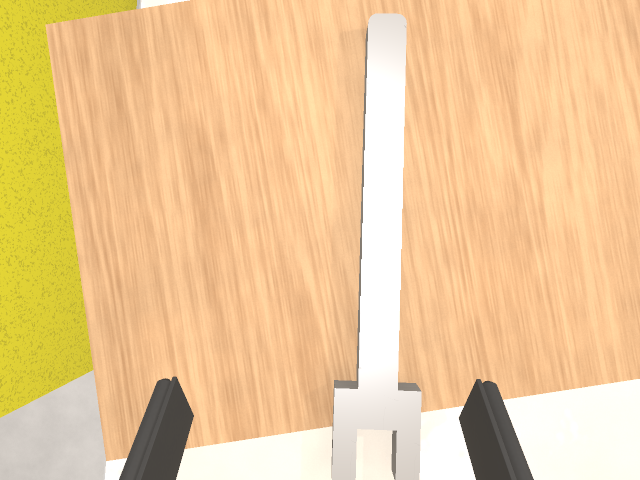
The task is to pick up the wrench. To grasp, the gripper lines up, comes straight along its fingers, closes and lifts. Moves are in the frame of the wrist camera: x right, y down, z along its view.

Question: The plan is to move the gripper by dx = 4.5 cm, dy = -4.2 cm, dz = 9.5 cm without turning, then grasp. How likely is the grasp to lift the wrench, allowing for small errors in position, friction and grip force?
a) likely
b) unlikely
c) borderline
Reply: a
